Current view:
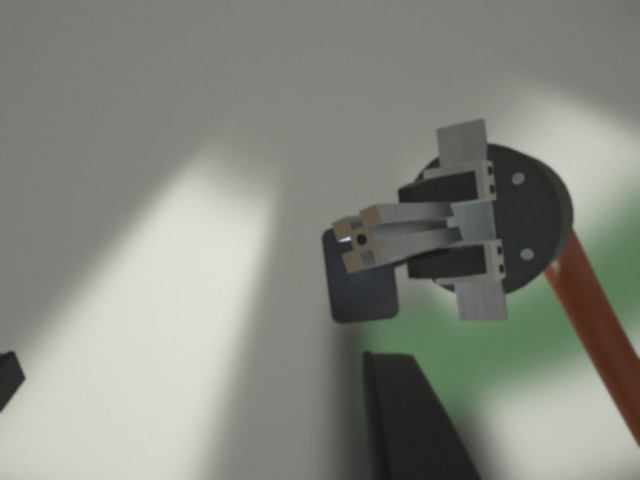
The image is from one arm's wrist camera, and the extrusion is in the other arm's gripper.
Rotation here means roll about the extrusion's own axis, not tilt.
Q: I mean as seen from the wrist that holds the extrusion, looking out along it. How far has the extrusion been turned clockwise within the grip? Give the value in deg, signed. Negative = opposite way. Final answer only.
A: 13.5
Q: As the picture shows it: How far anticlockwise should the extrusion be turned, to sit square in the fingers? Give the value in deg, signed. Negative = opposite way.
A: -13.5
